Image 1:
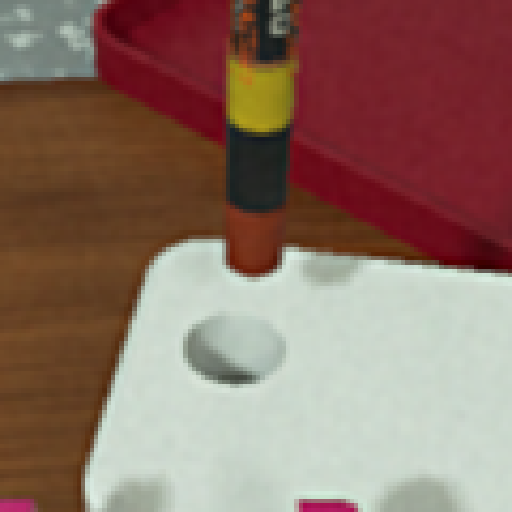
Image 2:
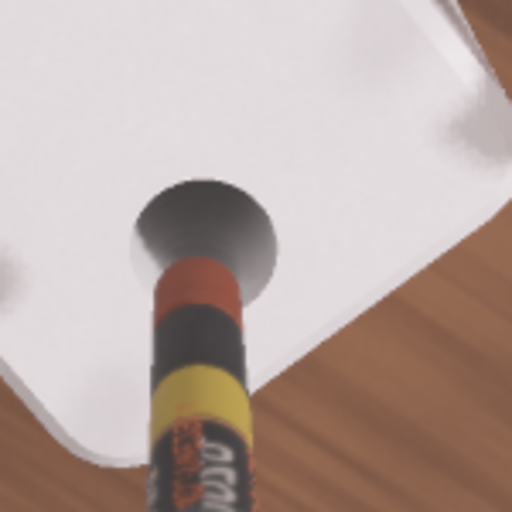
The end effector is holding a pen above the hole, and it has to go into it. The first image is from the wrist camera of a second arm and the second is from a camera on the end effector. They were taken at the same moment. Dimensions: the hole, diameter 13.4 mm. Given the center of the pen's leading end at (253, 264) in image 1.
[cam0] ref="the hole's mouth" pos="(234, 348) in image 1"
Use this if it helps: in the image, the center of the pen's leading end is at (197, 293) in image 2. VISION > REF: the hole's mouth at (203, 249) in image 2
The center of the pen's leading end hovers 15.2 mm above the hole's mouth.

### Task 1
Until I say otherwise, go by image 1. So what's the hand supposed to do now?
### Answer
It's lined up and straight, so guide it straight in.
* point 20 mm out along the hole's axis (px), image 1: (238, 228)
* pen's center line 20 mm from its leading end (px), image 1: (259, 128)
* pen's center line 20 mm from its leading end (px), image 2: (199, 399)
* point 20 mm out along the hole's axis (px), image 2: (206, 340)
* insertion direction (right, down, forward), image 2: [0.02, -0.20, 0.98]
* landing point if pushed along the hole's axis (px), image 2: (195, 228)
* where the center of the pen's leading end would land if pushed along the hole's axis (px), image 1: (248, 353)
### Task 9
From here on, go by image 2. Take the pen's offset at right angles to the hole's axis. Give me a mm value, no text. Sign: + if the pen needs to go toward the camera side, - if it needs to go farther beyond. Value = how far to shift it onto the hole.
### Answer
-2.0
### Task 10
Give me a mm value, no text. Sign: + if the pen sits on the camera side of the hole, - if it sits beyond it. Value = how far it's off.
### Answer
2.0
